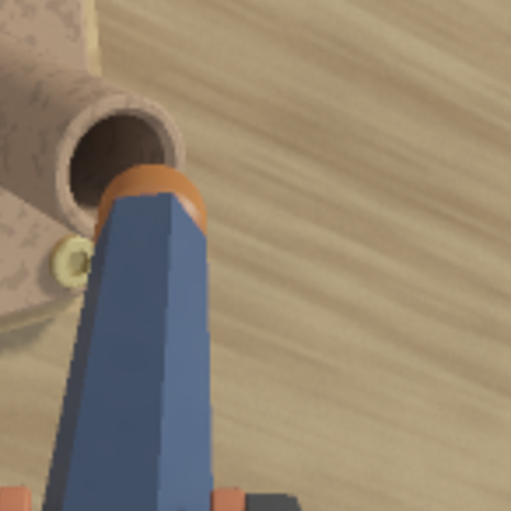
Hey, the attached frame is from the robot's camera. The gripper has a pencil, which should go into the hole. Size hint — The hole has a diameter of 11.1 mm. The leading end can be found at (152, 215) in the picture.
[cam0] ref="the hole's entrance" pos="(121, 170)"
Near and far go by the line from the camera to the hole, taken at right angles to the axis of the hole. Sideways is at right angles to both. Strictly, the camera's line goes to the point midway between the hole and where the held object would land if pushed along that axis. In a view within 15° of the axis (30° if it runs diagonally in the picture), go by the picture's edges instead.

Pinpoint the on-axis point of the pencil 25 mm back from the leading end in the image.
(145, 289)
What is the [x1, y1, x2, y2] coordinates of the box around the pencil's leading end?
[108, 171, 196, 260]
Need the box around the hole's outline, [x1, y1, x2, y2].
[71, 116, 168, 224]
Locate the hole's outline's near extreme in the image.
(79, 147)
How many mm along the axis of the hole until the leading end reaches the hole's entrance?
6.9 mm
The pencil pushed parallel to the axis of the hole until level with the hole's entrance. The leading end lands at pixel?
(120, 198)
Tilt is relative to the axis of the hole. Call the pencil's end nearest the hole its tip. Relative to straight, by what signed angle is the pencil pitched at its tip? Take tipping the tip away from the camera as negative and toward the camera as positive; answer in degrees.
-27°
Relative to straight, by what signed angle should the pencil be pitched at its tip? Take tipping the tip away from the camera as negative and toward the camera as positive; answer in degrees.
+27°
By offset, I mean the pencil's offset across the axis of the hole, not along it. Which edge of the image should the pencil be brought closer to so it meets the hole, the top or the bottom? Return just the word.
top
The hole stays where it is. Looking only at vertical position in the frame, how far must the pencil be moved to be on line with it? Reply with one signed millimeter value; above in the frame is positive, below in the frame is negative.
+2.5 mm
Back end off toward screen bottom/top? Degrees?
Toward screen bottom, 13°
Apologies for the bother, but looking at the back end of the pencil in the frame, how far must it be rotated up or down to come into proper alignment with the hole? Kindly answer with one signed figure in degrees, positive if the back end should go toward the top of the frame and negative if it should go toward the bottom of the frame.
+13°
